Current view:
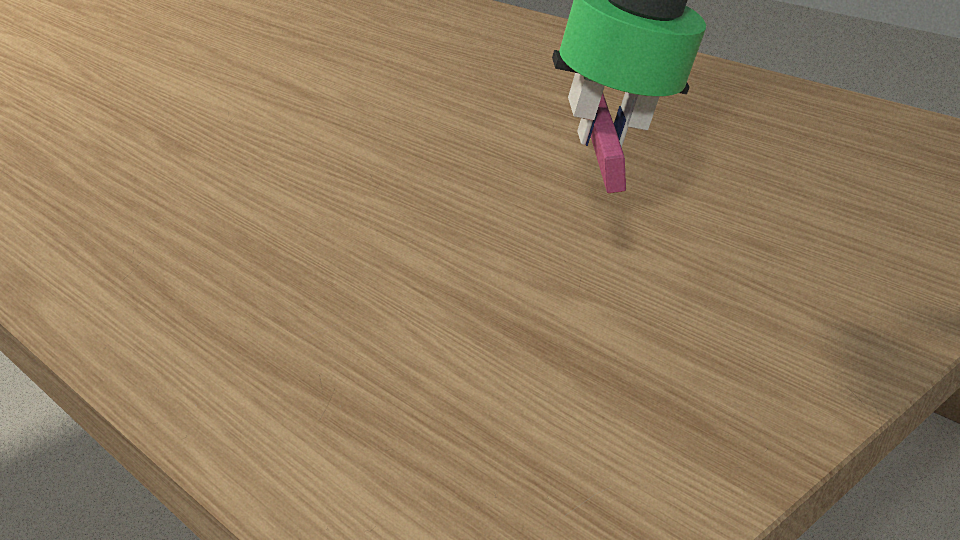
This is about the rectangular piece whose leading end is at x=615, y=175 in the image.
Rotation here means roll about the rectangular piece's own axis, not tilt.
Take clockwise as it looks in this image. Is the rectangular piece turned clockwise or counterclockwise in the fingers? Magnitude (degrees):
20° counterclockwise
